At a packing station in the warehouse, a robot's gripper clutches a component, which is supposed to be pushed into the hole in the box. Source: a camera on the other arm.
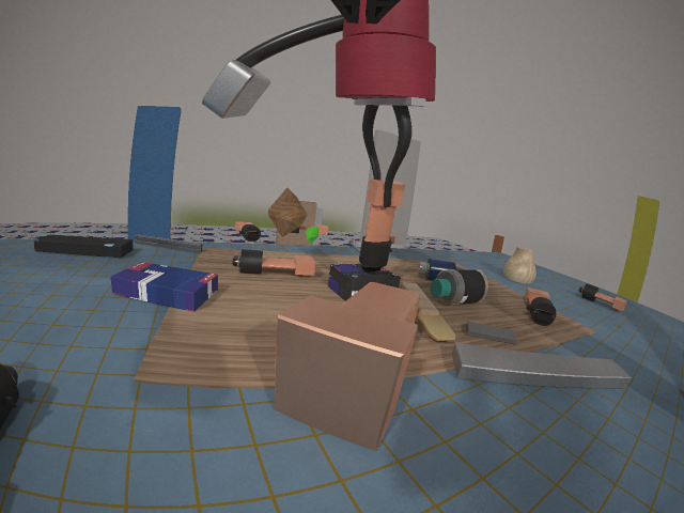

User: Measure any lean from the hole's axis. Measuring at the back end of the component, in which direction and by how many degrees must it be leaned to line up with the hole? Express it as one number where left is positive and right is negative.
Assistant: +2°
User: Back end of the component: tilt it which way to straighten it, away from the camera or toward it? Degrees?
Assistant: Away from the camera, 11°
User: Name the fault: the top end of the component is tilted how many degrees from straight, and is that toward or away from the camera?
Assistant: 11 degrees toward the camera
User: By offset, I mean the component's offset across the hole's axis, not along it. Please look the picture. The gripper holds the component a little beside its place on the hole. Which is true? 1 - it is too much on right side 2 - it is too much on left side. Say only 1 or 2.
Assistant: 2
